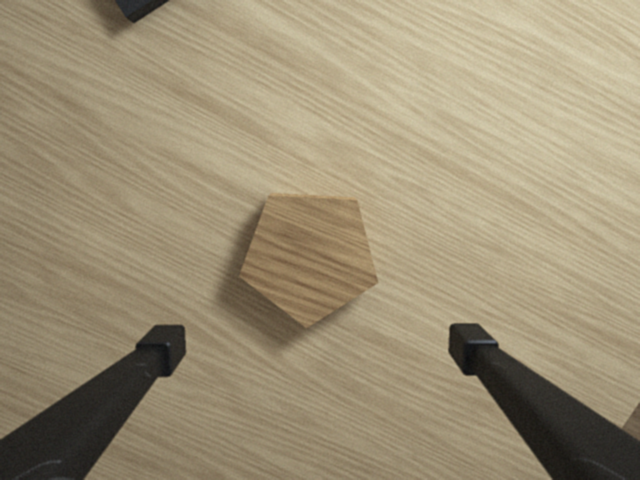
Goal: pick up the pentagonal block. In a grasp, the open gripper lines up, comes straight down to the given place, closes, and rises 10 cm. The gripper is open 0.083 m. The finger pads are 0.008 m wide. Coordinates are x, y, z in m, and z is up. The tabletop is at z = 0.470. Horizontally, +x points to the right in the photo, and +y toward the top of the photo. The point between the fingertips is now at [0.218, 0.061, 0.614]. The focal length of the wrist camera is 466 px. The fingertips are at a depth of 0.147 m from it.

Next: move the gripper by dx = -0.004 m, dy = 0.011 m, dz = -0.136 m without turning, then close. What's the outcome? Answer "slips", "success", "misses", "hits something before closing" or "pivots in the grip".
success
